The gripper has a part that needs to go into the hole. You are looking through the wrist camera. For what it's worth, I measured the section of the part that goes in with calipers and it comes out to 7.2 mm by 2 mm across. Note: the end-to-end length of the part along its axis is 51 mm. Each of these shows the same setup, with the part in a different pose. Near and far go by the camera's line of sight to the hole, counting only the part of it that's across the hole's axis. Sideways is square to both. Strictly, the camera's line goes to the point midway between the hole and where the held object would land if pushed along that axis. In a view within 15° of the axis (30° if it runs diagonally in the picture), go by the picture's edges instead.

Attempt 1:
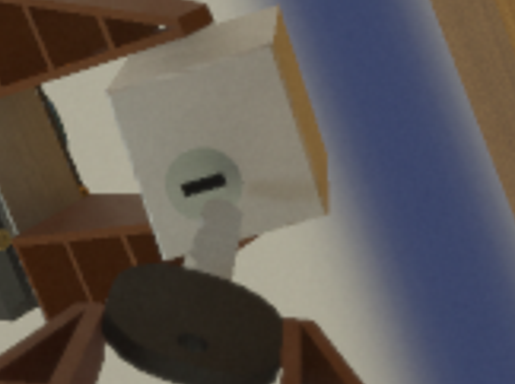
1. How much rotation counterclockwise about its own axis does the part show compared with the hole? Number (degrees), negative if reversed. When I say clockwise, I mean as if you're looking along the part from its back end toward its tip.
-34

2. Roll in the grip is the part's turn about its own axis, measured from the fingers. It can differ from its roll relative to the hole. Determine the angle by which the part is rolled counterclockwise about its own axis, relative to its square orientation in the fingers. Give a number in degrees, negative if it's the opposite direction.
-13

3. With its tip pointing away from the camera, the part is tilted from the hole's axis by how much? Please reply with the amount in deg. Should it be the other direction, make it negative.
0

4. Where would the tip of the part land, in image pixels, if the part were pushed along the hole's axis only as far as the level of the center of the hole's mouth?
(224, 190)

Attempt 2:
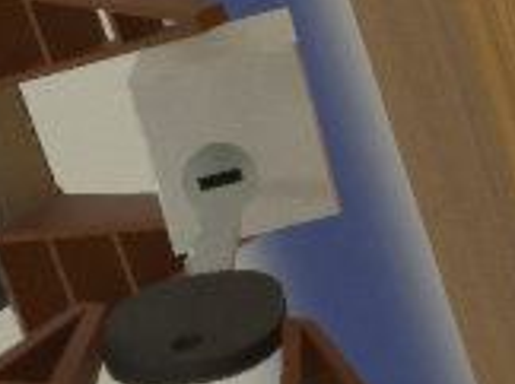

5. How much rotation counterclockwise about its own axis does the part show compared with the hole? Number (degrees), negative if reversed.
-4

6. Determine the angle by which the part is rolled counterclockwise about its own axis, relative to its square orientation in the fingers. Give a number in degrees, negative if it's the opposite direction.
13

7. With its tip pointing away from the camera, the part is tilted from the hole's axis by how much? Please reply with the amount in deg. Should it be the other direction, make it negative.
-1

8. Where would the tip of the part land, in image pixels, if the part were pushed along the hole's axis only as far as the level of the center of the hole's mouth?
(222, 187)

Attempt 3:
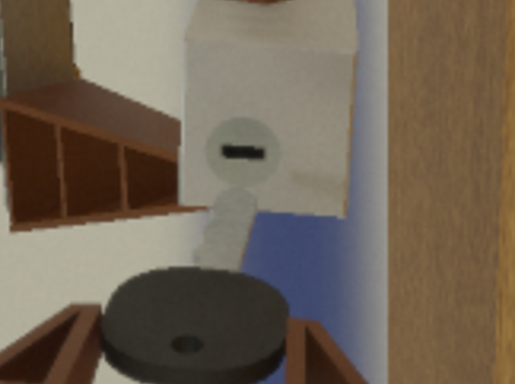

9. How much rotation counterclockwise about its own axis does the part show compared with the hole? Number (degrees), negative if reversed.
0

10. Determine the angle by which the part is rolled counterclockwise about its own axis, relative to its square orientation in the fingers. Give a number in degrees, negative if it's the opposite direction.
0

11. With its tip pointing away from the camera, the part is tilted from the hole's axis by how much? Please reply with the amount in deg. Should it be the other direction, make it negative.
2

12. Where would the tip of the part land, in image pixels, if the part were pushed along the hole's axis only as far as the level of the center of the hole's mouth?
(243, 158)

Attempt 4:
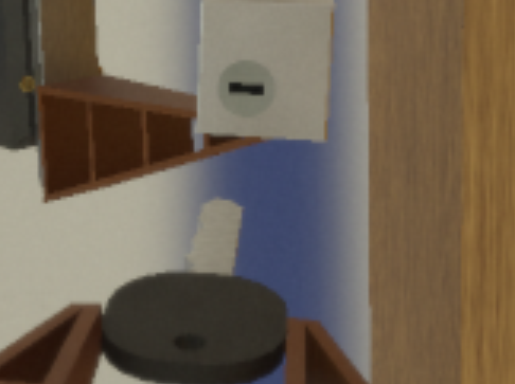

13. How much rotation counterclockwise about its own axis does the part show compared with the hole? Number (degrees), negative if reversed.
0

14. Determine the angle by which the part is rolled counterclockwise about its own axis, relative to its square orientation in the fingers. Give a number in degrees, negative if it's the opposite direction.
0

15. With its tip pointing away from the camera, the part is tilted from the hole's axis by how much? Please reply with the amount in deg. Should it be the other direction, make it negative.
0

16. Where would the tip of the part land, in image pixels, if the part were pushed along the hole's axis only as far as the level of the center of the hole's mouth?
(246, 88)

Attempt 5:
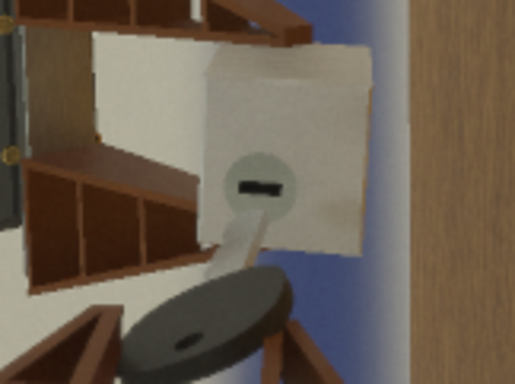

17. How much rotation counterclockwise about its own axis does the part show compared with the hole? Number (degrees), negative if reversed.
27

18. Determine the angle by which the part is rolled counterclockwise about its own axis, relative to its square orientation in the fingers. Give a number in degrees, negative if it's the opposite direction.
27

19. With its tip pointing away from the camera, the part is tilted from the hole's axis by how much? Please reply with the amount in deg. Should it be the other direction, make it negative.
1

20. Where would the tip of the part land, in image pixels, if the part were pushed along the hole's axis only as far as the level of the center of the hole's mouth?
(257, 182)

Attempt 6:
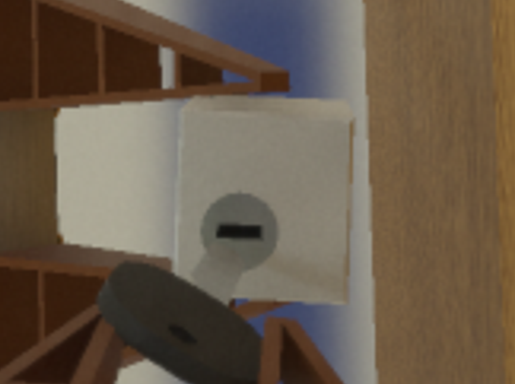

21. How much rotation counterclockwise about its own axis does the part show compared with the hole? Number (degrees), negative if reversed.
-28

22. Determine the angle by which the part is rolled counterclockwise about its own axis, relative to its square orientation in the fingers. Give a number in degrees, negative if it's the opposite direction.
-27

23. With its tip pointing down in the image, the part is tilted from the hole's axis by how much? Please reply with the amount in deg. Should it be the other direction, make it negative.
0

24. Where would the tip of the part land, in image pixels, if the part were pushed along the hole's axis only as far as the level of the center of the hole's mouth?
(228, 244)

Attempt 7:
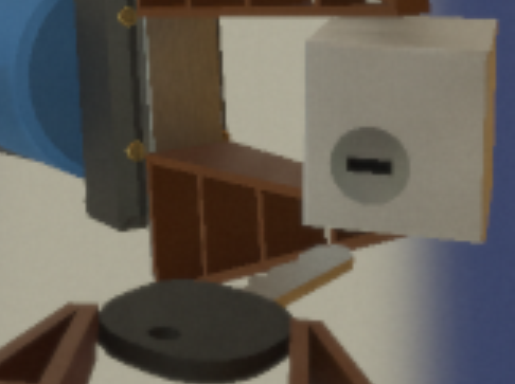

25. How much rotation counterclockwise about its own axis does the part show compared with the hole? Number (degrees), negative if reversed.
-3

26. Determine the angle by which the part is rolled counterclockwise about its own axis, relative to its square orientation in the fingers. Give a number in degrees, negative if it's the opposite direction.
-2

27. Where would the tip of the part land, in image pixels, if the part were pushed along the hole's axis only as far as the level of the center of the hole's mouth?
(350, 233)

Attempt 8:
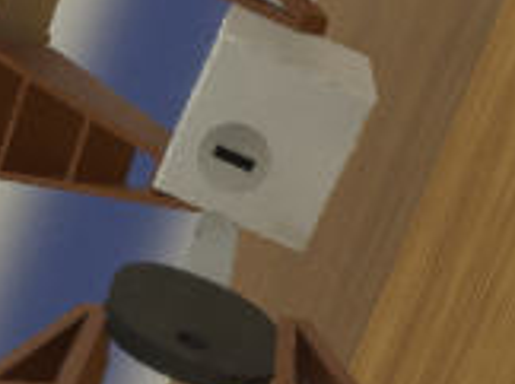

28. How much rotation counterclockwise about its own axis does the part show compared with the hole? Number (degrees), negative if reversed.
2

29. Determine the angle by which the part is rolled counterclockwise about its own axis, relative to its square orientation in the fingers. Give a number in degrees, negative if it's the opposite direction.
-20

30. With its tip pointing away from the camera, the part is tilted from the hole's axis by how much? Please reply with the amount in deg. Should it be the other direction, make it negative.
3

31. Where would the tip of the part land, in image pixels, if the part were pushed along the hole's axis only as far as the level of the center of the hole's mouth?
(224, 182)
